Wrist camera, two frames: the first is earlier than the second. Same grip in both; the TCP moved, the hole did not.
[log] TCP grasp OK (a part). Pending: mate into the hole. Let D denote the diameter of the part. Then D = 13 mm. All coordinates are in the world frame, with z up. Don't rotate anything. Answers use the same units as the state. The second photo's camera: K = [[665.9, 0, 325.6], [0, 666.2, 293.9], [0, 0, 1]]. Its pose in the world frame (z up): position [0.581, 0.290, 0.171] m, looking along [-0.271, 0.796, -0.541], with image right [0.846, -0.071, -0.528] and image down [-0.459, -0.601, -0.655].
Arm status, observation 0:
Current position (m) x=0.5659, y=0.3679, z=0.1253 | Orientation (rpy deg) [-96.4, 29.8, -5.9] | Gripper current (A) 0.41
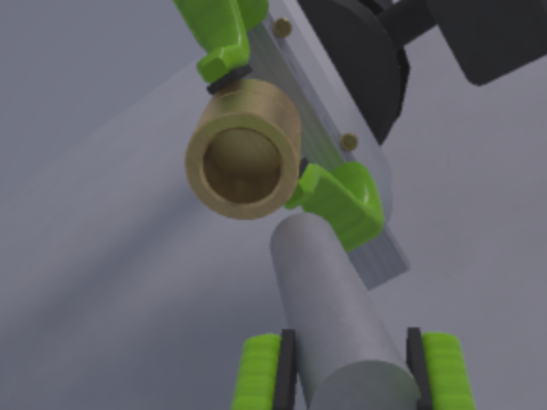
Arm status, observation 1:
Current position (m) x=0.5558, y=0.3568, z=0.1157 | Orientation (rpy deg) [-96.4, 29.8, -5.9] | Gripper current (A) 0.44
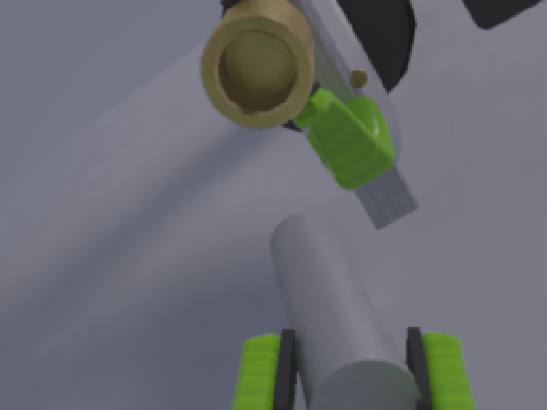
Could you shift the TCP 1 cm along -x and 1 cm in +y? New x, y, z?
x=0.5458, y=0.3668, z=0.1157

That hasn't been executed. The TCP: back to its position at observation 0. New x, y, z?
x=0.5659, y=0.3679, z=0.1253
